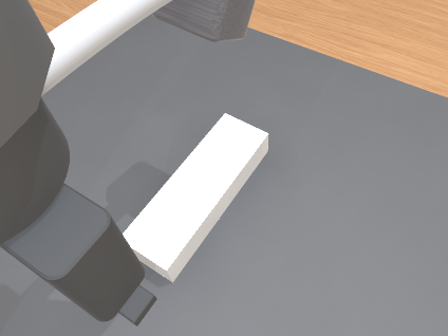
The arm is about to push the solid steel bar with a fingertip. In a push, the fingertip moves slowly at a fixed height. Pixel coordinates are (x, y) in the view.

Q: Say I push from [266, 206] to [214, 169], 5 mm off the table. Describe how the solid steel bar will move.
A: It slides, and turns counterclockwise by about 30° (seen from above).
